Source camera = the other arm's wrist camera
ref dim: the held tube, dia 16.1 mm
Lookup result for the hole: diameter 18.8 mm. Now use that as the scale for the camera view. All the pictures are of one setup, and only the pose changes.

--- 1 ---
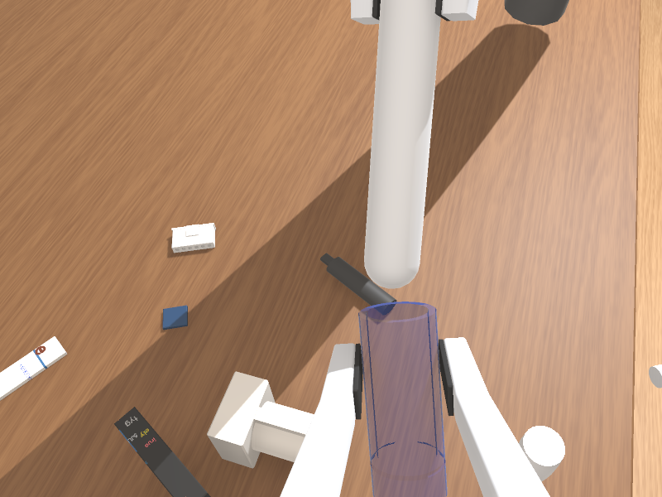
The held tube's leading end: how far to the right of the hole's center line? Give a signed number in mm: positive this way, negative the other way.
-1.6
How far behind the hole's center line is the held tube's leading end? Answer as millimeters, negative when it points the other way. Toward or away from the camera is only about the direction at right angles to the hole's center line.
-3.6
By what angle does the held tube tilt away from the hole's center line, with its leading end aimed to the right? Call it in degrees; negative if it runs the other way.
-8.1

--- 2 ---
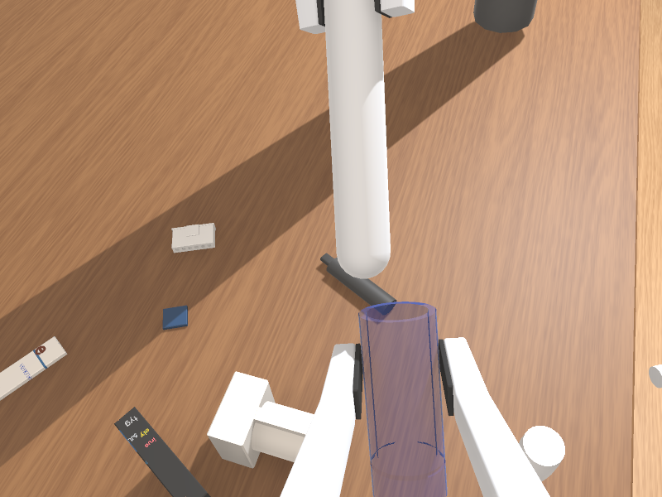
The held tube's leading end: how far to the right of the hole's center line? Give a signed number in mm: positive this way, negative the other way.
-8.9
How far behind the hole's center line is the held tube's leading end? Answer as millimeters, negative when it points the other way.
0.3
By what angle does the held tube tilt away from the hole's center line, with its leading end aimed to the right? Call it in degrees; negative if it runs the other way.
-1.9

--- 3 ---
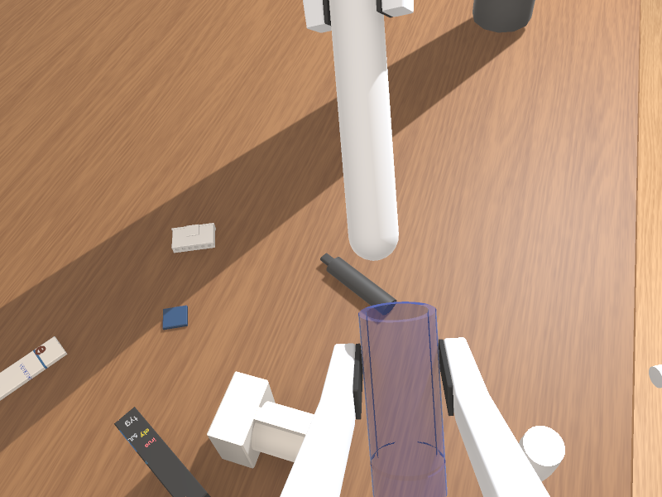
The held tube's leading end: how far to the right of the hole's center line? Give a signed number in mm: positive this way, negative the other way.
-5.5
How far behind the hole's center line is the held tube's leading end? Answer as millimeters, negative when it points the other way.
14.2
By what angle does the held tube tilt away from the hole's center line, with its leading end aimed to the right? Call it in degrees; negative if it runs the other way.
0.0

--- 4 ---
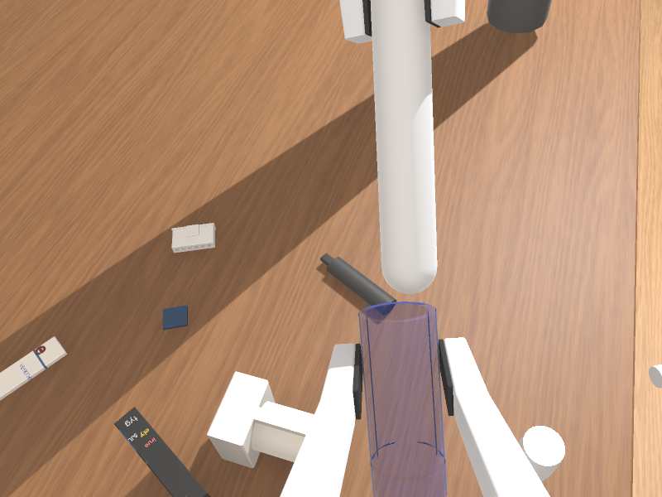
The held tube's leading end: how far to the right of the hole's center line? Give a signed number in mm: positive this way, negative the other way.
4.3
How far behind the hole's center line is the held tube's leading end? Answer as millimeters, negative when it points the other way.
-2.9
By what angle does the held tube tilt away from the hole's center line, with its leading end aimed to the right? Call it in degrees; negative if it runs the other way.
-1.8

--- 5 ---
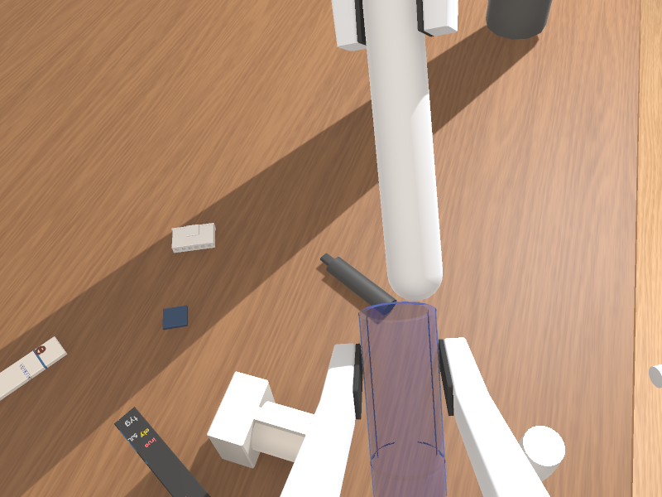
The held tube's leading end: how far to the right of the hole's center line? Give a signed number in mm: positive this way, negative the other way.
6.2
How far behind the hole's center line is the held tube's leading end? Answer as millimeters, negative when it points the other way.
-1.9
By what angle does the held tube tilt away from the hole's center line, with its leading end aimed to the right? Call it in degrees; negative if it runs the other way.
1.0

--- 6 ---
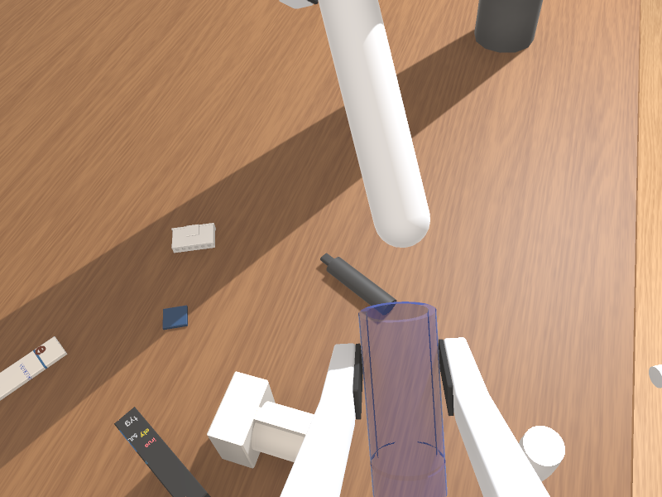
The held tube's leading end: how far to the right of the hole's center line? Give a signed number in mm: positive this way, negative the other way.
4.7
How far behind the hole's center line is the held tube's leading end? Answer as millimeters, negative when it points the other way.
-4.0
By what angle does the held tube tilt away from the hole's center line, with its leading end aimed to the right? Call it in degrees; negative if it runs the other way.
9.8
